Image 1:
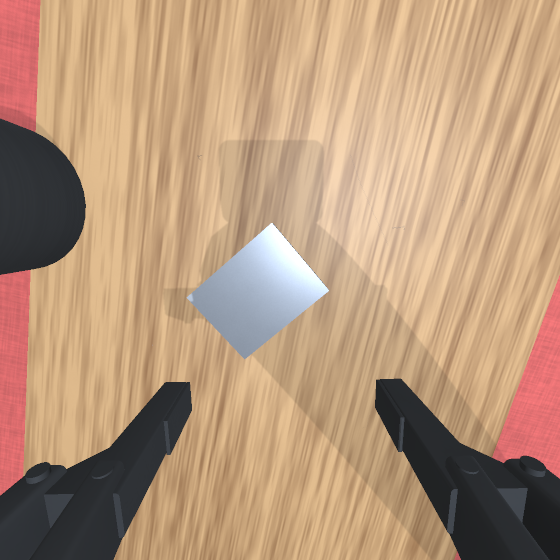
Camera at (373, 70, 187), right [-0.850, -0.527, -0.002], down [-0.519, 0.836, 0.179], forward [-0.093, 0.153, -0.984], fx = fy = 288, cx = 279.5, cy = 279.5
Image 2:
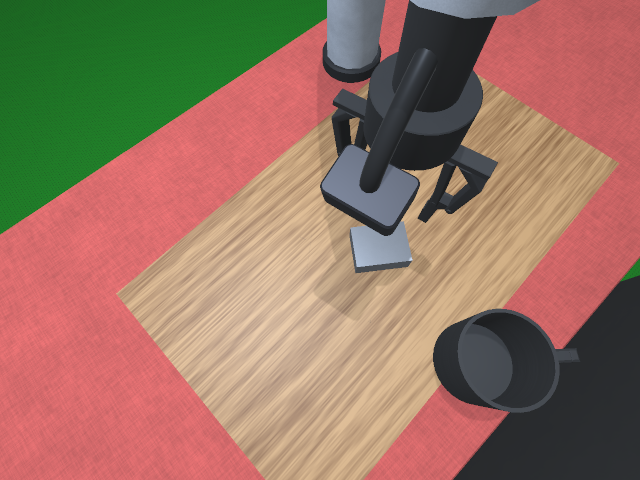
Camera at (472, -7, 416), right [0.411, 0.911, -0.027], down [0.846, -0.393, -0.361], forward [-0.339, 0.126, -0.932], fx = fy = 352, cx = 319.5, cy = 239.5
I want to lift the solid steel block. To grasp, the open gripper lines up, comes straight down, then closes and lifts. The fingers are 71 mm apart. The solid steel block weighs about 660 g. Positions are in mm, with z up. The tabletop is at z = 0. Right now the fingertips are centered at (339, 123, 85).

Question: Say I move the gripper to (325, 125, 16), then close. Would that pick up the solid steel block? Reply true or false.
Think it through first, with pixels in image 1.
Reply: Open fingertips: (243, 345) and (356, 343)
Their height above the table: 16 mm
Way in: a finger hits the solid steel block at (240, 355).
Answer: false

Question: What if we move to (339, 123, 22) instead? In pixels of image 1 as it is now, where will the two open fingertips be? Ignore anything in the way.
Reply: (223, 335) and (341, 333)

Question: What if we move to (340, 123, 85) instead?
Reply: (188, 394) and (372, 392)

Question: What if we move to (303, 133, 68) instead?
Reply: (261, 428) and (415, 426)

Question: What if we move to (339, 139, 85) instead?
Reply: (172, 426) and (352, 424)

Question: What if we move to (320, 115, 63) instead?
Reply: (250, 374) and (403, 371)

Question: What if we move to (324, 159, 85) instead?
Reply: (181, 482) and (354, 479)

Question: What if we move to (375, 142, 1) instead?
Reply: (167, 319) and (273, 318)

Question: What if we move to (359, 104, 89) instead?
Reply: (165, 334) and (363, 331)
